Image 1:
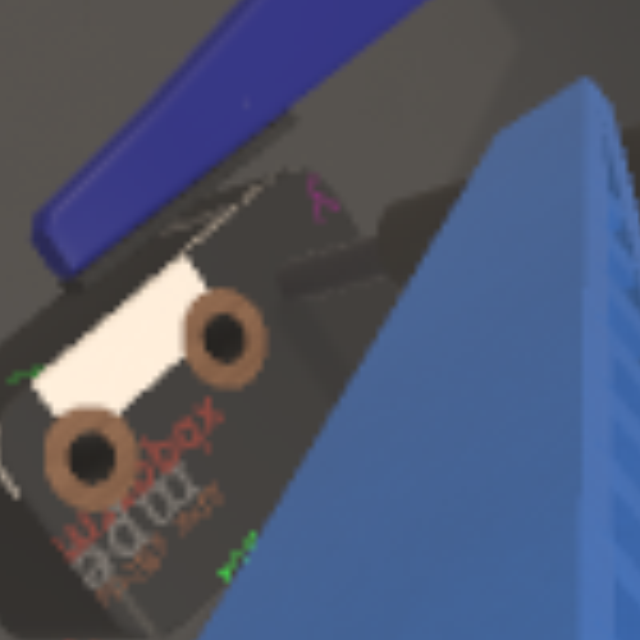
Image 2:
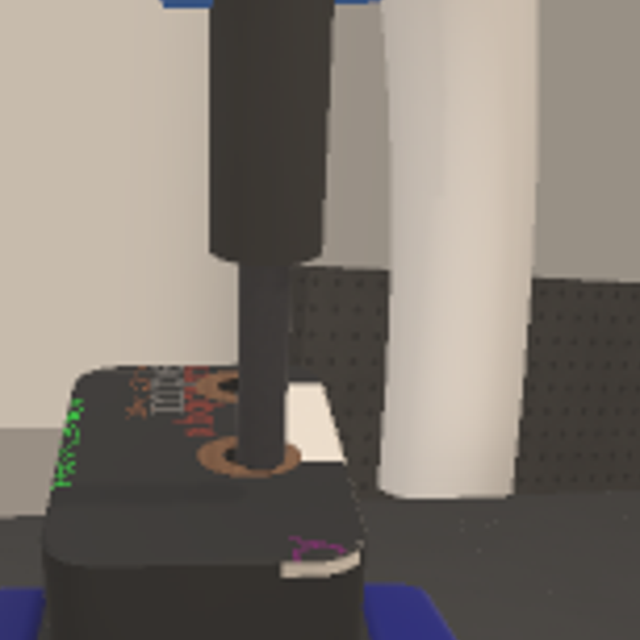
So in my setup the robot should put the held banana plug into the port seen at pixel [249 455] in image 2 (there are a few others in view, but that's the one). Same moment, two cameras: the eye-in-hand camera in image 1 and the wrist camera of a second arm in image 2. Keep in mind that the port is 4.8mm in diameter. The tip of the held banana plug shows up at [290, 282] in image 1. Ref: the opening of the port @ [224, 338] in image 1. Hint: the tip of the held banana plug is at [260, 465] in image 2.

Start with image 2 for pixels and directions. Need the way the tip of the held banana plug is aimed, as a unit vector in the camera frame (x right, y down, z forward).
[0.00, 0.87, 0.49]
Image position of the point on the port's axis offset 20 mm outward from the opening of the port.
[251, 229]
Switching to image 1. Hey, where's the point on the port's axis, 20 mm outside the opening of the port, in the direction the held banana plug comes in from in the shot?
[356, 308]
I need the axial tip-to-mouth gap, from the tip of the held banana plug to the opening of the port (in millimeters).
2.5 mm
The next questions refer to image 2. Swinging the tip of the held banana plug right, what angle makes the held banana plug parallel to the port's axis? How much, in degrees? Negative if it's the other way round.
1
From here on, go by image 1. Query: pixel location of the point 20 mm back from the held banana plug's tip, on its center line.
[429, 242]
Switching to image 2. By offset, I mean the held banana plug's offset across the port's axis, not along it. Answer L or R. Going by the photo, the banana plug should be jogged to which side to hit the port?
L
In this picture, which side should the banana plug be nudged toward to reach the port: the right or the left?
It should be nudged toward the left.
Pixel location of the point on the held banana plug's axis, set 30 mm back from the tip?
[269, 82]
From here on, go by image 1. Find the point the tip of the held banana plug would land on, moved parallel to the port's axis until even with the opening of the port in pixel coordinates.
[274, 286]
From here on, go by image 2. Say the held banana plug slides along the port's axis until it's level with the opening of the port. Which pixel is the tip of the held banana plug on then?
[260, 492]
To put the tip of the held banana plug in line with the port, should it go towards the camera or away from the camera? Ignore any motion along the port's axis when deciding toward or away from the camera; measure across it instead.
Away
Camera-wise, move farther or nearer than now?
Farther
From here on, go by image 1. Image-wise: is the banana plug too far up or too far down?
Too far up
